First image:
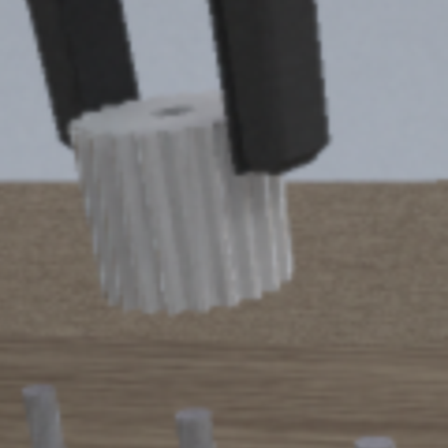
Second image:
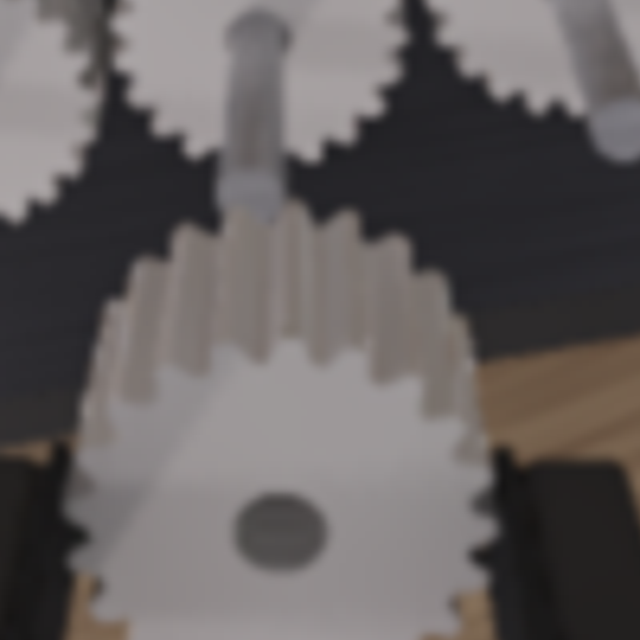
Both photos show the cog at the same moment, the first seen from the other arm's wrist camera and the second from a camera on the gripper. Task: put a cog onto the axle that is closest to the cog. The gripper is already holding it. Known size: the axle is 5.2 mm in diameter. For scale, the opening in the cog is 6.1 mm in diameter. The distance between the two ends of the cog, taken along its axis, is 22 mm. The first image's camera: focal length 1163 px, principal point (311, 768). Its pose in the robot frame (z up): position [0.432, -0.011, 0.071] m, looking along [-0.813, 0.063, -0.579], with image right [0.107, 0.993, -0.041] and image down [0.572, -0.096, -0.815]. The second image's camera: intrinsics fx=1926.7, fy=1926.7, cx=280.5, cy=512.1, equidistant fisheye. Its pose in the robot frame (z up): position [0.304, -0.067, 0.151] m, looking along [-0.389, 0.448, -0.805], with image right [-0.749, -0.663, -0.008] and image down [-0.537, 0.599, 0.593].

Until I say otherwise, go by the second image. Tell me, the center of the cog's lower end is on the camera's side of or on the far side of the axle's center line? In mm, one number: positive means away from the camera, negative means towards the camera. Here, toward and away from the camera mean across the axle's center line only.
5.8
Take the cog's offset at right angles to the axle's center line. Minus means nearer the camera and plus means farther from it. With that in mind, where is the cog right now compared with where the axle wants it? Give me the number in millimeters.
+5.8 mm
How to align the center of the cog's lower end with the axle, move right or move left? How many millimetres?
left, 2.9 mm
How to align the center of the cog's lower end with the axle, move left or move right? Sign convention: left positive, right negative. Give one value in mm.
2.9
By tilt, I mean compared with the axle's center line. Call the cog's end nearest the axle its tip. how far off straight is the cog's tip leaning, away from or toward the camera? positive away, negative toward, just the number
+5°
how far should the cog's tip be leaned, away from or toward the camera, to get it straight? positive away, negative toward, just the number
-5°
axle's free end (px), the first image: (193, 414)
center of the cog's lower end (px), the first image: (198, 281)
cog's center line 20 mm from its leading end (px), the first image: (174, 125)
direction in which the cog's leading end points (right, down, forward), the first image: [0.10, 0.77, 0.63]
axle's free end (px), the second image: (250, 197)
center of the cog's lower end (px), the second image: (284, 375)
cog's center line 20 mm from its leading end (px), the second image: (280, 519)
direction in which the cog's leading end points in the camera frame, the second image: [0.01, -0.52, 0.85]
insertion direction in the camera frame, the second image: [0.01, -0.59, 0.80]
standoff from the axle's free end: 17.1 mm
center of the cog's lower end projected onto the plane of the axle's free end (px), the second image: (285, 262)
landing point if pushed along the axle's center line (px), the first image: (209, 400)
